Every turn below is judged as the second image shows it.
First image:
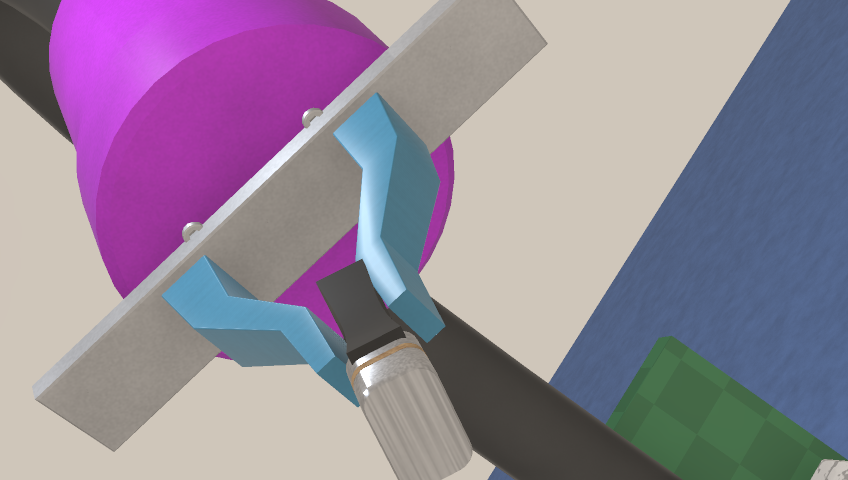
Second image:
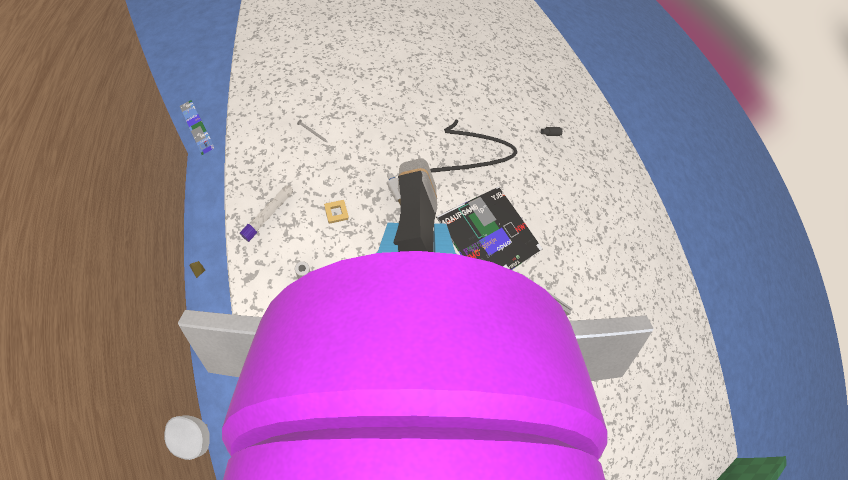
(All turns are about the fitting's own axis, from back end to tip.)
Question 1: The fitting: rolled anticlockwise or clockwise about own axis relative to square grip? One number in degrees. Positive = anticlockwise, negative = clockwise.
+18

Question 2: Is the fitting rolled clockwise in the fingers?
No
